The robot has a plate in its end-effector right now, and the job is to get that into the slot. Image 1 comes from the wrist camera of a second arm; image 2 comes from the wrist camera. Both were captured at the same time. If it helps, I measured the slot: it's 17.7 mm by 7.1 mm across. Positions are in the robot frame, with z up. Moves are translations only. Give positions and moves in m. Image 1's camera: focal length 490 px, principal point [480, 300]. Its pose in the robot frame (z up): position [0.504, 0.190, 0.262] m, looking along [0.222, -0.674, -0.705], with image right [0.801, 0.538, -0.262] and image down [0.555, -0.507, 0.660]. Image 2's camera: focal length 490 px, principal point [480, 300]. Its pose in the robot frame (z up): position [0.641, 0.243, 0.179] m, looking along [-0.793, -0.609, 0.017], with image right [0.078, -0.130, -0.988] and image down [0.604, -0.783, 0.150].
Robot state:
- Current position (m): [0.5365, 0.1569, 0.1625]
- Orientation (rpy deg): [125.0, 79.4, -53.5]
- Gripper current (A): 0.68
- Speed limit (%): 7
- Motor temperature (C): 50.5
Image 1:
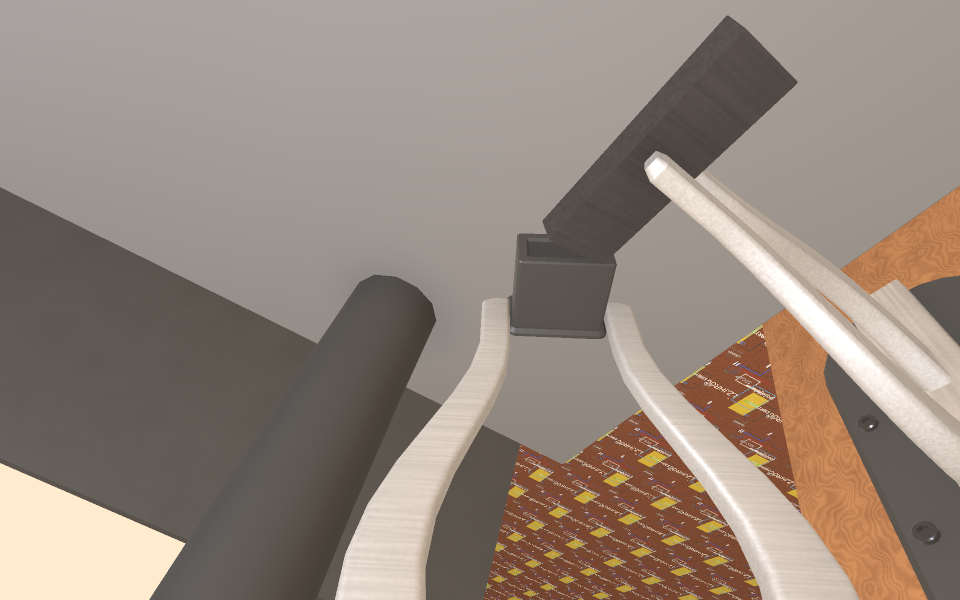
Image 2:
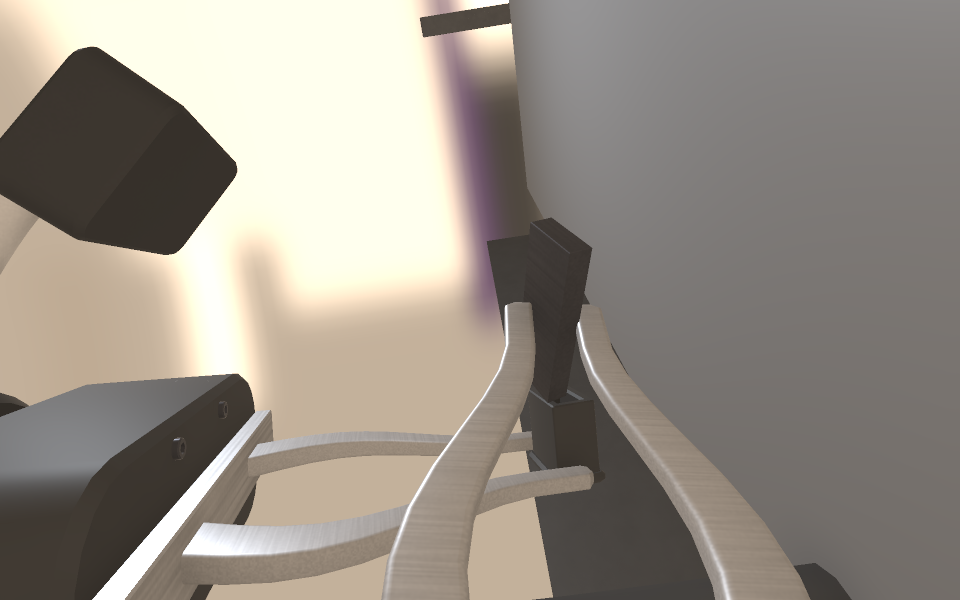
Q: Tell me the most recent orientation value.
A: [125.0, 79.4, -53.5]
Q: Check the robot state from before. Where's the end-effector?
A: [0.5365, 0.1569, 0.1625]
